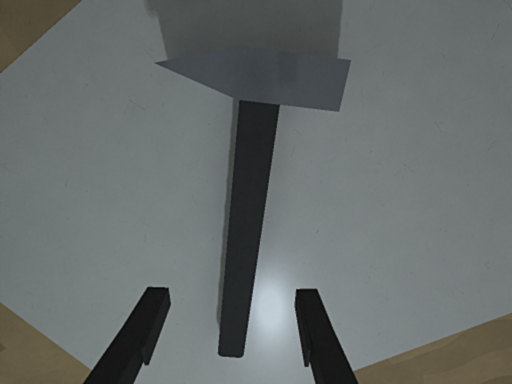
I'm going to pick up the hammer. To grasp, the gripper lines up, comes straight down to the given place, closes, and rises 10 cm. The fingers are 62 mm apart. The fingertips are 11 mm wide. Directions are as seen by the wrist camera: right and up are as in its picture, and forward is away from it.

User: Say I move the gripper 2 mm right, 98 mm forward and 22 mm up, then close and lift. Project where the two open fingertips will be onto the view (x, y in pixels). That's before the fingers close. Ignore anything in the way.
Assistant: [209, 226] and [280, 227]

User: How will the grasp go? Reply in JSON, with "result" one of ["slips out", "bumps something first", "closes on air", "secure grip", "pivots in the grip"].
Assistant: {"result": "pivots in the grip"}

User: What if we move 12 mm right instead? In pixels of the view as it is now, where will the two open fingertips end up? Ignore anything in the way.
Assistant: [193, 295] and [318, 296]

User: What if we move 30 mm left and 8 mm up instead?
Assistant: [109, 280] and [234, 281]

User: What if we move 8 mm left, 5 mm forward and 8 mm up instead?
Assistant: [158, 277] and [278, 278]

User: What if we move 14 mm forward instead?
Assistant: [178, 286] and [291, 287]
